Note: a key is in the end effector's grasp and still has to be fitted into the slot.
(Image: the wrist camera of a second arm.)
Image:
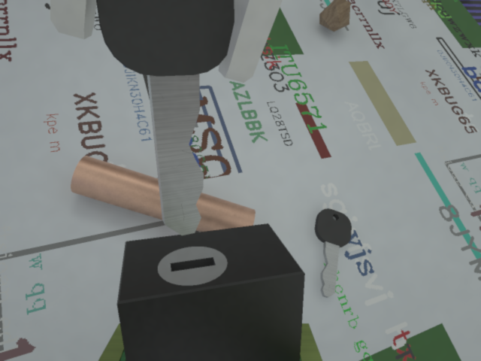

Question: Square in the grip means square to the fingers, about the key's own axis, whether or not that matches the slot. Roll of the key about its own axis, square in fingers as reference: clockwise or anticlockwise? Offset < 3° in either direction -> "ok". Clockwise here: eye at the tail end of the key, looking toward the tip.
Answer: Anticlockwise
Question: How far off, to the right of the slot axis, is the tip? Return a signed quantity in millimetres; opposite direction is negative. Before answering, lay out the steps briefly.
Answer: Tip at (186, 231), slot at (192, 264)
Gap along the axis ≈ 8.5 mm
Pushed straight in, it lands at (189, 267)
Its miss has a component of 3.9 px to the left
Scale that way ≈ 4.79 px/mm
Offset = 3.9 / 4.79 = 0.8 mm
Answer: -0.8
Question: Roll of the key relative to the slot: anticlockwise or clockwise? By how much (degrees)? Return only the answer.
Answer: 9° anticlockwise
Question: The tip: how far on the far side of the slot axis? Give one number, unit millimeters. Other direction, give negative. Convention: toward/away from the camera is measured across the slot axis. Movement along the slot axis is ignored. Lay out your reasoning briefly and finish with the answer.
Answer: Tip at (186, 231), slot at (192, 264)
Gap along the axis ≈ 8.5 mm
Pushed straight in, it lands at (189, 267)
Its miss has a component of 3.0 px nearer to the camera
Scale that way ≈ 2.64 px/mm
Offset = 3.0 / 2.64 = 1.1 mm
Answer: -1.1
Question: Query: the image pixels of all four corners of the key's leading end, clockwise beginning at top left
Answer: (178, 229), (191, 227), (194, 232), (181, 235)
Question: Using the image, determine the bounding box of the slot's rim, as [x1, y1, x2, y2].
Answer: [170, 257, 215, 271]
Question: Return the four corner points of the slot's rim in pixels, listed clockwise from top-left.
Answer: (170, 263), (213, 257), (215, 265), (171, 271)
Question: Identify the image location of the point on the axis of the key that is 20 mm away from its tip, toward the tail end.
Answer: (178, 133)
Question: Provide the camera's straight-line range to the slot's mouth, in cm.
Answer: 7.6 cm
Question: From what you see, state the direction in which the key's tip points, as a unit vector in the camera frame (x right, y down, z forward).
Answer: [0.02, 0.94, 0.33]
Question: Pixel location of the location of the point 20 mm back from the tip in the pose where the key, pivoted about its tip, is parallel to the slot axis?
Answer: (179, 133)
